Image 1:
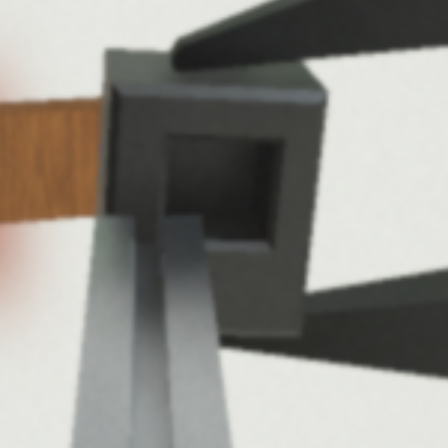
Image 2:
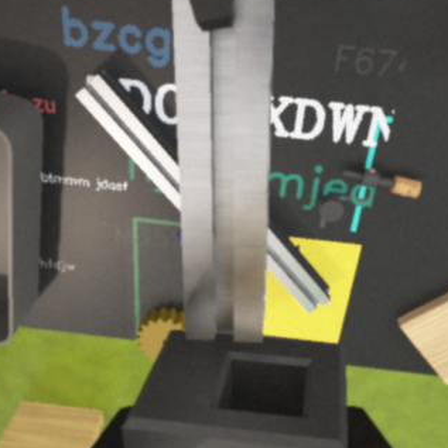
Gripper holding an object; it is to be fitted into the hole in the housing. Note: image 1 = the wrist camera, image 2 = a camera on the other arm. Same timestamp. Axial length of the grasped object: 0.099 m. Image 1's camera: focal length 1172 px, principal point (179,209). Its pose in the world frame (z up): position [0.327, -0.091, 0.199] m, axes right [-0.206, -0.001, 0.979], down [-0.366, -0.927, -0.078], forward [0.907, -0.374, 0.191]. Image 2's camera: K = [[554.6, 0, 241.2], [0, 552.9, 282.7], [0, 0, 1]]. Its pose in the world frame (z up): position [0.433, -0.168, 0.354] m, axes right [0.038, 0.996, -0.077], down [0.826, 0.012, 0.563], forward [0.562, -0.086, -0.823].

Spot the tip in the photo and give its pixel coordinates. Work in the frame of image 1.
(148,265)
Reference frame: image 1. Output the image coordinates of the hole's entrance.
(219,194)
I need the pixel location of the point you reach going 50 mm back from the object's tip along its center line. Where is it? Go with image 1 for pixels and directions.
(150,394)
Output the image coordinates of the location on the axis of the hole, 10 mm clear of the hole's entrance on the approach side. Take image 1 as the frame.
(226,211)
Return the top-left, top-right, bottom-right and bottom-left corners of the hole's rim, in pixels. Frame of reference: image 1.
(170,141), (277,145), (267,245), (163,242)
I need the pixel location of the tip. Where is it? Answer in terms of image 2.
(227,322)
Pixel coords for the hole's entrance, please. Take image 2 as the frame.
(264,382)
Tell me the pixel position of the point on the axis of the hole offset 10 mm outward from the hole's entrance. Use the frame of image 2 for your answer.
(265,350)
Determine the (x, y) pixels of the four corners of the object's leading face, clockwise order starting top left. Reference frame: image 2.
(197,304), (265,307), (262,342), (185,339)
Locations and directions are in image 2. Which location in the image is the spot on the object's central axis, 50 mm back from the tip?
(227,137)
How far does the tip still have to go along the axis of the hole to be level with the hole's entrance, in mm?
8.2 mm
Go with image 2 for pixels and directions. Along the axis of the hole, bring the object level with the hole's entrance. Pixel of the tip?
(228,347)
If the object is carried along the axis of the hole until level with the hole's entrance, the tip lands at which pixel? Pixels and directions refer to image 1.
(145,249)
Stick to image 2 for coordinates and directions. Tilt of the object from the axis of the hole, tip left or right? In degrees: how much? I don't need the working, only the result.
0°
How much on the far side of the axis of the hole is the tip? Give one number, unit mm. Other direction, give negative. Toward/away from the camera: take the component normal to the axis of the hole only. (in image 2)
15.4
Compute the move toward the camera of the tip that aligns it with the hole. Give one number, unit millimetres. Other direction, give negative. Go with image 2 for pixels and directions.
15.4
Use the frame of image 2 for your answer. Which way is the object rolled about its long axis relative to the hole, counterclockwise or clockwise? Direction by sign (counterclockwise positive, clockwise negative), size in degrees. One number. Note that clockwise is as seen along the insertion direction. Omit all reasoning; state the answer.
4
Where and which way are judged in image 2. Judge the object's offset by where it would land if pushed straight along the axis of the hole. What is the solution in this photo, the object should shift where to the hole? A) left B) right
B
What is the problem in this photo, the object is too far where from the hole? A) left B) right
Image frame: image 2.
A
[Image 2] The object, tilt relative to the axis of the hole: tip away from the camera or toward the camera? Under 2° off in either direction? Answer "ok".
toward
